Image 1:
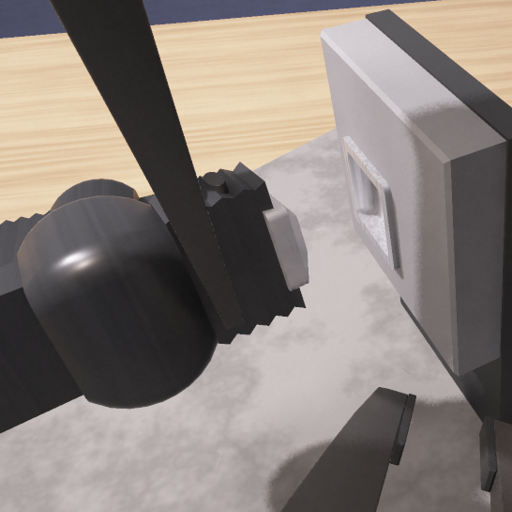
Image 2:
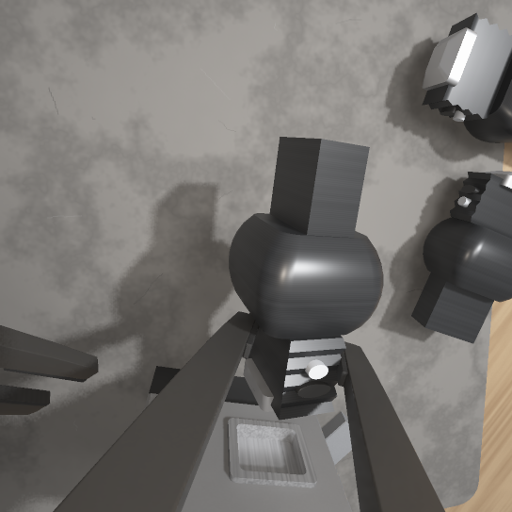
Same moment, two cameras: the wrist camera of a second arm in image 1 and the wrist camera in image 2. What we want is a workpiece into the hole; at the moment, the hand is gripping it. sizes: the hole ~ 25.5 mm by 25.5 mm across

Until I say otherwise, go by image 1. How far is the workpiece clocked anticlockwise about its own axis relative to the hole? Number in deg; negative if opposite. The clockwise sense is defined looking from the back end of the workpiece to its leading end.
13

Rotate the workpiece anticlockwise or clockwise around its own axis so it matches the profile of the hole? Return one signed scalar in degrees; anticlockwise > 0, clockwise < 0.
-13

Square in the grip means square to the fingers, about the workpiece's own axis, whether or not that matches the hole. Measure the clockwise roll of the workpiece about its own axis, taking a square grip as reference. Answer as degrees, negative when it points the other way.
-27

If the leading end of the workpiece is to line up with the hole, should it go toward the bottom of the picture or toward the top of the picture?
Down

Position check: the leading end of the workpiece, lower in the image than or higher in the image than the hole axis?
Higher

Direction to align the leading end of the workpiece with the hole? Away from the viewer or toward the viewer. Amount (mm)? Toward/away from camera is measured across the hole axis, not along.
2 mm away

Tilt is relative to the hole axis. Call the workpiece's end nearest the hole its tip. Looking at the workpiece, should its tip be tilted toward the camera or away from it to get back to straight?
toward

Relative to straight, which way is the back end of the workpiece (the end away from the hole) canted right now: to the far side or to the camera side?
Camera side
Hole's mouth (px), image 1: (367, 204)
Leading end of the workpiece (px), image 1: (294, 227)
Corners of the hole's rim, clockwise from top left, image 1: (346, 149), (380, 192), (389, 259), (357, 214)
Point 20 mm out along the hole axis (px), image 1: (306, 226)
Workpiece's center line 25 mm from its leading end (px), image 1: (211, 262)
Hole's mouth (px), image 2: (270, 447)
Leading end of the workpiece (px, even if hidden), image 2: (282, 396)
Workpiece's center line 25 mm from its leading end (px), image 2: (291, 334)
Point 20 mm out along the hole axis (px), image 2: (282, 402)
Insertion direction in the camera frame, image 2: [-0.25, 0.95, 0.16]
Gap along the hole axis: 24 mm
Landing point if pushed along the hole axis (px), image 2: (267, 451)
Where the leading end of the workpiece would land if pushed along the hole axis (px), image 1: (368, 201)

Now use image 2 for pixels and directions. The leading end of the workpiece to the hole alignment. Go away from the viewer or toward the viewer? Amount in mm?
2 mm away

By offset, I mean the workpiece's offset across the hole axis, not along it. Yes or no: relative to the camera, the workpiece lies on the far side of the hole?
No
